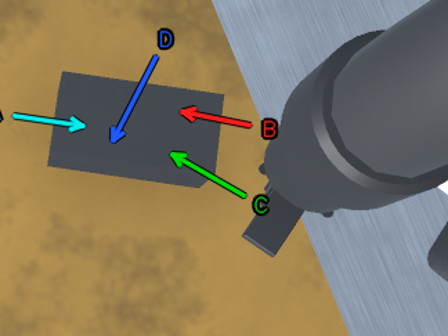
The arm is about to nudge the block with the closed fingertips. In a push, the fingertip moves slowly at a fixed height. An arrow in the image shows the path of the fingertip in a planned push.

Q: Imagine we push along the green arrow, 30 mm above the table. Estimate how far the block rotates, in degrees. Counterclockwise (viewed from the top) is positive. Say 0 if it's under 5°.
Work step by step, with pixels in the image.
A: The push goes from [244, 195] to [172, 154].
In the image, it goes mostly left.
The center of mass is at [132, 131].
The push's line passes through the center of mass.
Pushing left, through the center of mass, slides it with almost no turn.
Answer: 0
